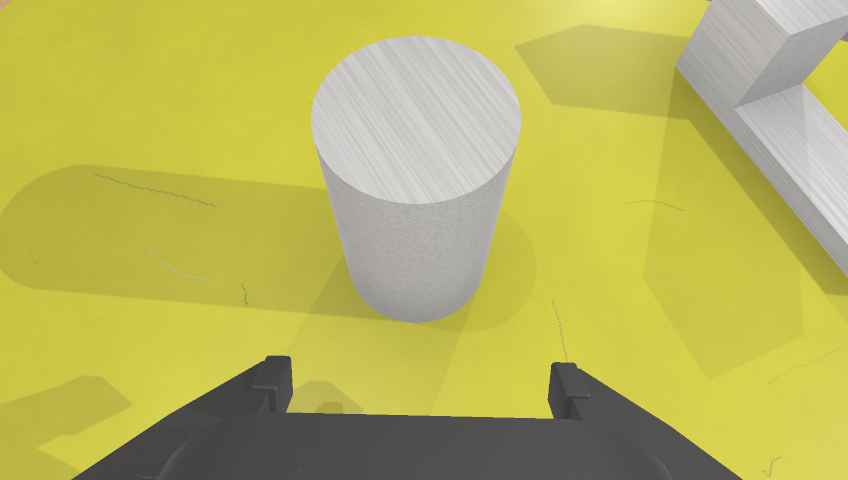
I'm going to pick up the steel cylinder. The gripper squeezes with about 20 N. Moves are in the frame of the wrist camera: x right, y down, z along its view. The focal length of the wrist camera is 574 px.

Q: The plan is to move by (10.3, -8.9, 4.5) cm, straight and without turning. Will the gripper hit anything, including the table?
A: Yes

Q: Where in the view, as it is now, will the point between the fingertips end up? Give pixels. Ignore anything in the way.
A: (731, 79)

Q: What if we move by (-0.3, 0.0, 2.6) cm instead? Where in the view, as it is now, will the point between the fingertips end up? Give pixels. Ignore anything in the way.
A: (409, 357)

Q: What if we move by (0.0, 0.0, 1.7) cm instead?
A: (421, 363)

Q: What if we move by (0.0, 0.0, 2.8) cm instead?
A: (421, 356)

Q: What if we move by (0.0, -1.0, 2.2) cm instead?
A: (420, 325)

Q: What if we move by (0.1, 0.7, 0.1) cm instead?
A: (426, 405)
